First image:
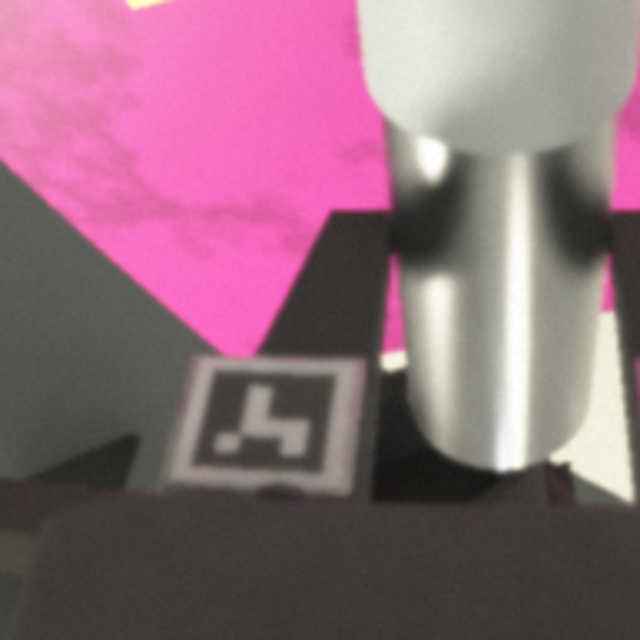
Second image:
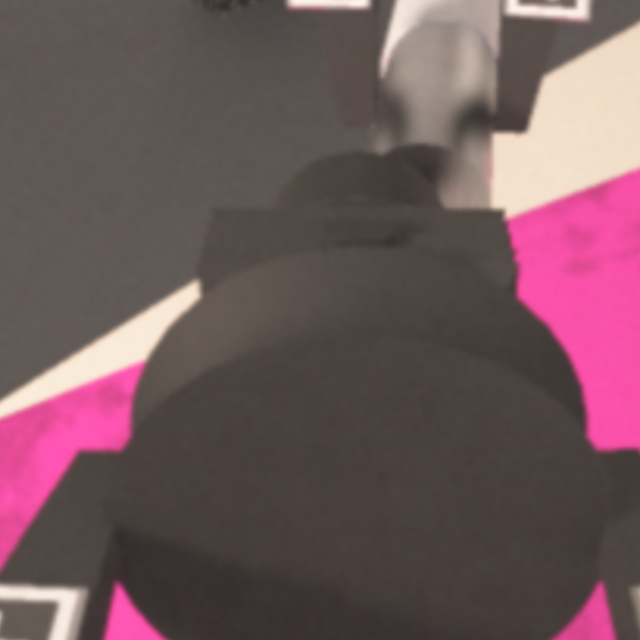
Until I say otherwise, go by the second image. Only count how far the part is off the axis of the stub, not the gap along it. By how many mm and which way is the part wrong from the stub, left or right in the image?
10.5 mm left
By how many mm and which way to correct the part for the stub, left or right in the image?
10.5 mm right
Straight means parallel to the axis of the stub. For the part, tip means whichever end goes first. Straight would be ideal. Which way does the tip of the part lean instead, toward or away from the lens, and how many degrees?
Away from the lens, 7°
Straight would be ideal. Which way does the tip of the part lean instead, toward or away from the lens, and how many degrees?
Away from the lens, 7°
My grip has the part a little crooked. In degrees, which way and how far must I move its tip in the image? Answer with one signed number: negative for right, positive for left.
-6°
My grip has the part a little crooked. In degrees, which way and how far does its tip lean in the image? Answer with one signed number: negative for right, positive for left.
6°
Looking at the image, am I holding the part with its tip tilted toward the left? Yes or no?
Yes
